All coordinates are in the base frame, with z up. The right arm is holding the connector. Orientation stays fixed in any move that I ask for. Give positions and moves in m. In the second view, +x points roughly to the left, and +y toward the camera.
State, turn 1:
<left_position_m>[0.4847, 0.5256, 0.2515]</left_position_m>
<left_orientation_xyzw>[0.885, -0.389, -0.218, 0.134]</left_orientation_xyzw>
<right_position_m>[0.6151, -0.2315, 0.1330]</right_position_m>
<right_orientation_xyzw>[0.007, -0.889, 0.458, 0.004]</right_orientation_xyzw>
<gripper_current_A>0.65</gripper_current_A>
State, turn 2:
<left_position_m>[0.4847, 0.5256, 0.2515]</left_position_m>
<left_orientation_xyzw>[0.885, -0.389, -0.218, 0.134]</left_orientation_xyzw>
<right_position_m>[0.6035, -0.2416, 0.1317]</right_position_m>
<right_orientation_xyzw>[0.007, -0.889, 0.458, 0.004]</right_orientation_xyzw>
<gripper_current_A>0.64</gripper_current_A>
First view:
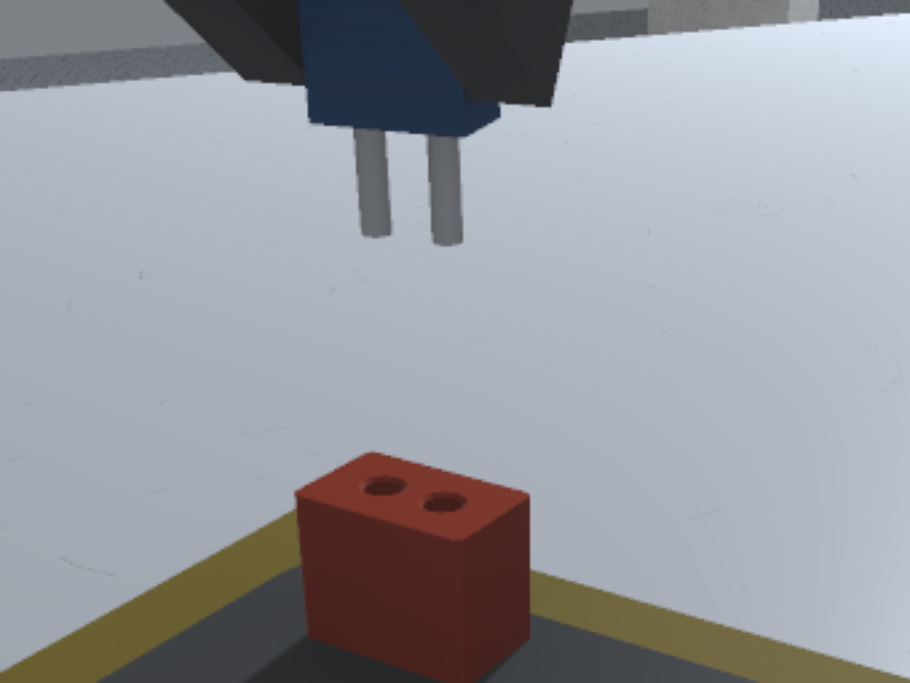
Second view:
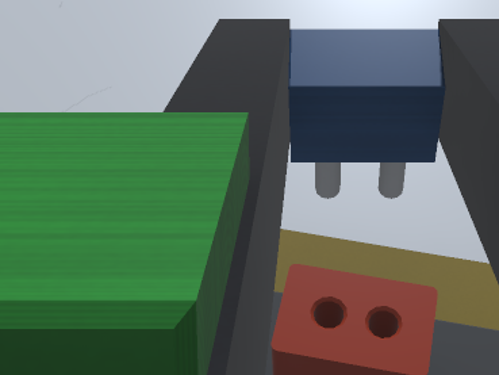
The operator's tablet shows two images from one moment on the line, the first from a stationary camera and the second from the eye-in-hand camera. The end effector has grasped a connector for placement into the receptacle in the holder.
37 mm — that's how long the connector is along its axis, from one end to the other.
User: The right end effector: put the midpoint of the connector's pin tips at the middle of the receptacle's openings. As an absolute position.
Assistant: [0.6026, -0.2360, 0.0918]

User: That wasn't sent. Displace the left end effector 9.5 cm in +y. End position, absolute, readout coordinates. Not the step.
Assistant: [0.4847, 0.6206, 0.2515]

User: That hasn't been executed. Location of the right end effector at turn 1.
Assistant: [0.6151, -0.2315, 0.1330]

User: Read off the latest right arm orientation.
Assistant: [0.007, -0.889, 0.458, 0.004]
